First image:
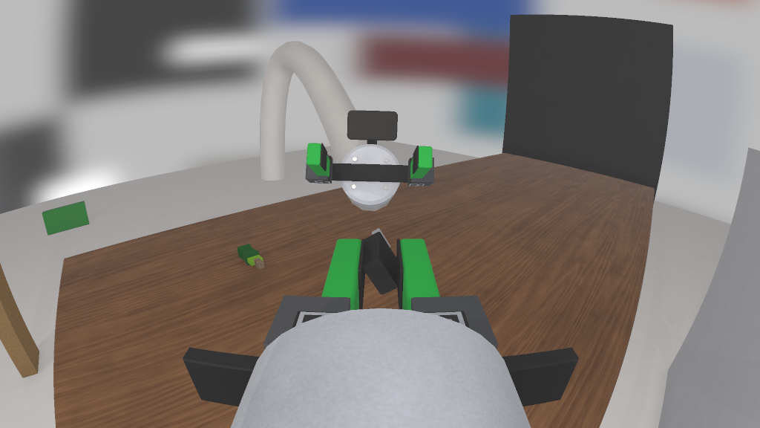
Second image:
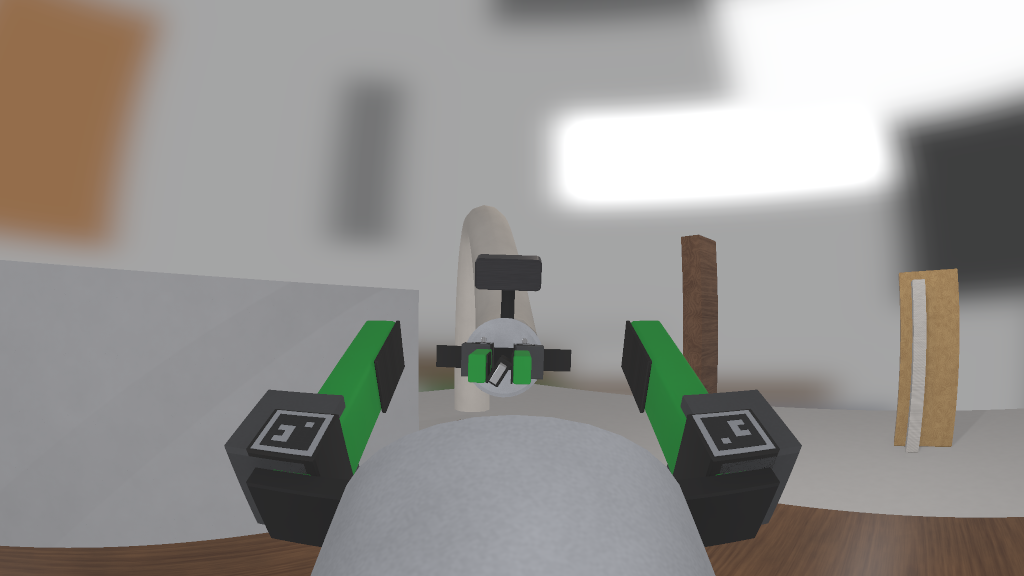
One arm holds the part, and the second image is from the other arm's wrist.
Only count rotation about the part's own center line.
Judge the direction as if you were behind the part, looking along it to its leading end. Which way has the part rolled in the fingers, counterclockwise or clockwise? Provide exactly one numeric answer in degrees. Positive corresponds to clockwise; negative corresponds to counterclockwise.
-30
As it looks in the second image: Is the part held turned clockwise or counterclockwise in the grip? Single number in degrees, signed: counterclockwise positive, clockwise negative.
-30
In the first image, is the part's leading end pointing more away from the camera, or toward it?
away
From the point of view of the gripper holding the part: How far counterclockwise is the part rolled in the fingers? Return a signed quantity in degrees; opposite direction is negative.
30
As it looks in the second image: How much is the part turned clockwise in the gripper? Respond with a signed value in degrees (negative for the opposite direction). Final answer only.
30
